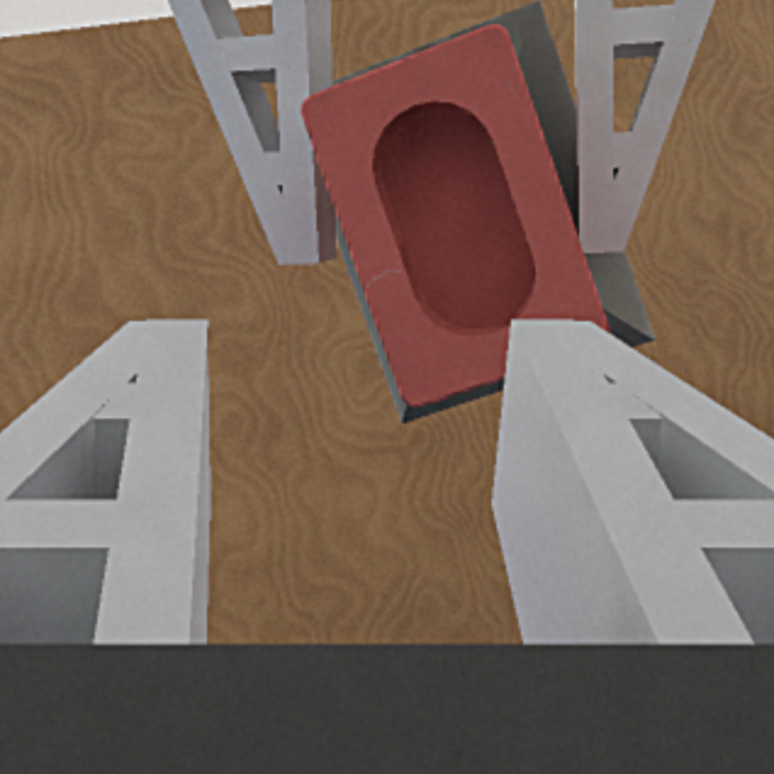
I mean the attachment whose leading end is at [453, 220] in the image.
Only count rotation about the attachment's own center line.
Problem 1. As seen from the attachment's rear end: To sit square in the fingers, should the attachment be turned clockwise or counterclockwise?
Counterclockwise

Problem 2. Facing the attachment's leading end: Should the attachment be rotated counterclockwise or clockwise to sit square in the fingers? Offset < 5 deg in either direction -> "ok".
Clockwise

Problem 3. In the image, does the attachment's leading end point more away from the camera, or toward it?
Toward
